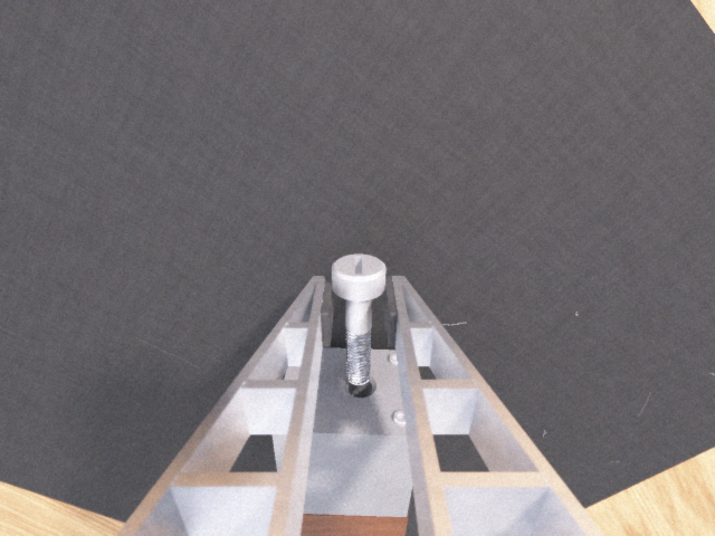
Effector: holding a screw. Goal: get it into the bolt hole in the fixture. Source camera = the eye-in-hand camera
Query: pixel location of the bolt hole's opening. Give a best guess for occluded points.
[360, 384]

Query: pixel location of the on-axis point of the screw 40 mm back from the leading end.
[358, 272]

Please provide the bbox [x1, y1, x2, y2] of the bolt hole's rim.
[347, 375, 372, 394]

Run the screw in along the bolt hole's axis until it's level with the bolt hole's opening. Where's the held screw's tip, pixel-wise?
[358, 380]

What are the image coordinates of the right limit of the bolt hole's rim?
[372, 385]

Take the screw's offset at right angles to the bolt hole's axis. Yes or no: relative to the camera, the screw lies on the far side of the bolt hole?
Yes

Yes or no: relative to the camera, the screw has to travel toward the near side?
Yes

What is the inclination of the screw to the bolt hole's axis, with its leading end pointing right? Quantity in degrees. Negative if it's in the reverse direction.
2

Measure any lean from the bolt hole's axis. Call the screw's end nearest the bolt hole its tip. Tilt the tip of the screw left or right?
Left

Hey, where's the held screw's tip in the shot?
[358, 377]

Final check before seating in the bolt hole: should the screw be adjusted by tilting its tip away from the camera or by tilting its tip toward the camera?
It should be adjusted by tilting its tip 2° away from the camera.

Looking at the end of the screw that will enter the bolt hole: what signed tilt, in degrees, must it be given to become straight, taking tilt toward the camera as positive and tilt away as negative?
-2°
